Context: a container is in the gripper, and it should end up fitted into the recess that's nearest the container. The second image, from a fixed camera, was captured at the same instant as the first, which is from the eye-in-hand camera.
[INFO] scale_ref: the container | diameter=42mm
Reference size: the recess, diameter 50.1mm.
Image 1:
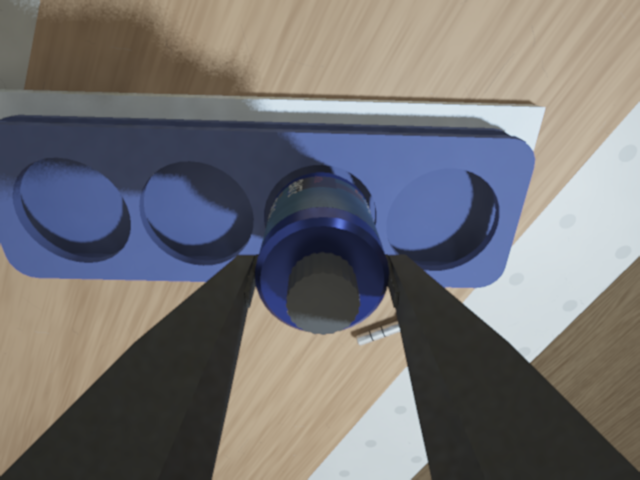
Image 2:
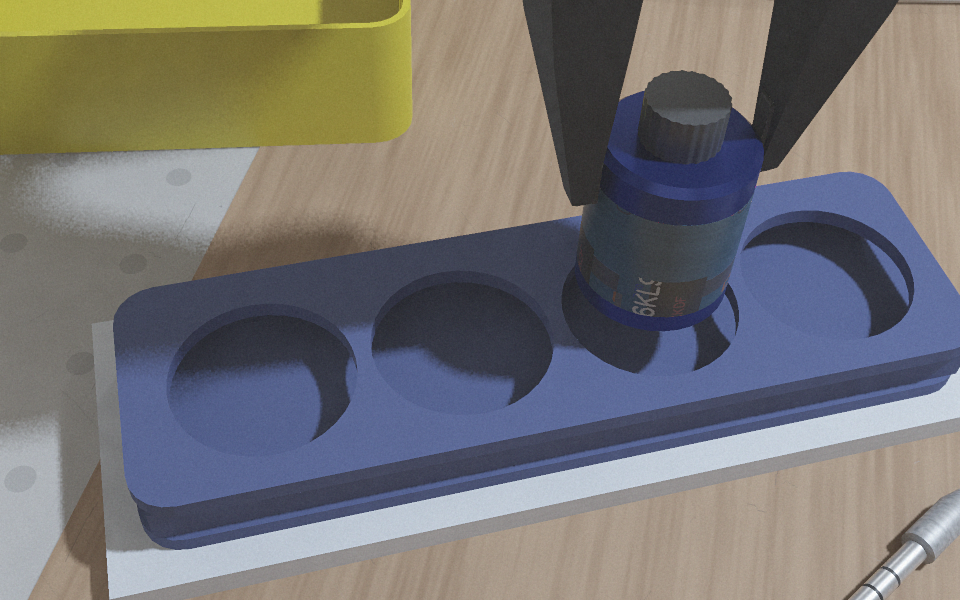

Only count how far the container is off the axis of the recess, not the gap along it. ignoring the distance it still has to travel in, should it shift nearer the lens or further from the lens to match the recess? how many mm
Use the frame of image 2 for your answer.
nearer the lens, 2.9 mm
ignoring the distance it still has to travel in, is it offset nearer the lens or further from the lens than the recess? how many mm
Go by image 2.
further from the lens, 2.9 mm
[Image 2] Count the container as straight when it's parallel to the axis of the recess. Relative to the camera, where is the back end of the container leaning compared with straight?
Away from the camera
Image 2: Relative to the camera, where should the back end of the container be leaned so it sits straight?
Toward the camera
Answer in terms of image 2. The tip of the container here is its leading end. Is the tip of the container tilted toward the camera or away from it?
toward
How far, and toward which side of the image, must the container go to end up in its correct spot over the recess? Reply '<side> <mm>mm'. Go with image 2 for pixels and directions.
right 1.8mm
